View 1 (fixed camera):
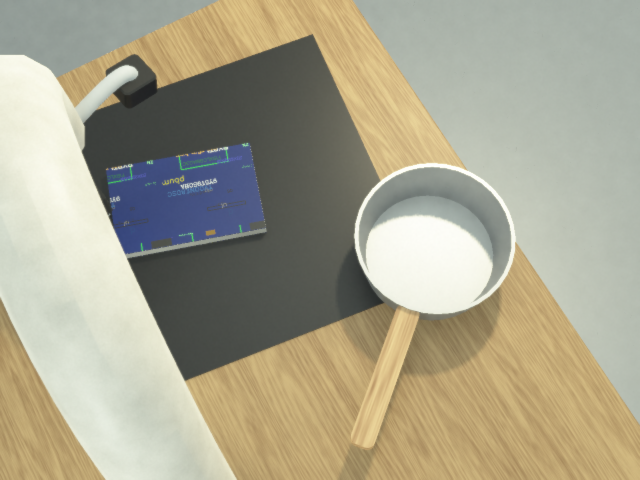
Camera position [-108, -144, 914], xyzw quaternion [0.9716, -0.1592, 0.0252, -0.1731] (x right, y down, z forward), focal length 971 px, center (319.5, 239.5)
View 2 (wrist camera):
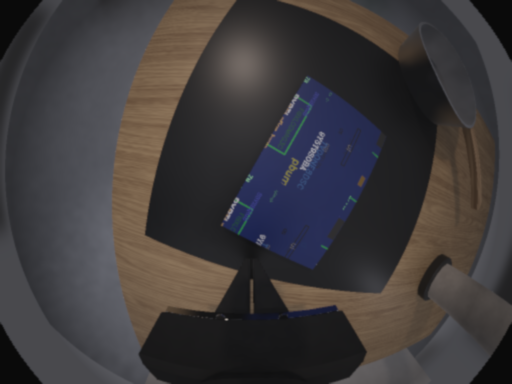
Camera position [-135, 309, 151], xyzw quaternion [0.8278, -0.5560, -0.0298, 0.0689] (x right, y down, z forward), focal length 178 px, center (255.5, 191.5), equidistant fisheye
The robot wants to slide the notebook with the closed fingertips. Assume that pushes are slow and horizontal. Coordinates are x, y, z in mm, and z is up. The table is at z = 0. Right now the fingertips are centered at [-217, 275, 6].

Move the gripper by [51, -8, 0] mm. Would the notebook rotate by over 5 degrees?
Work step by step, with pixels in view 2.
The push goes from [251, 263] to [281, 217].
In view 2, it goes mostly up.
The center of mass is at [313, 175].
The push's line passes through the center of mass.
Pushing up, through the center of mass, slides it with almost no turn.
Answer: No.
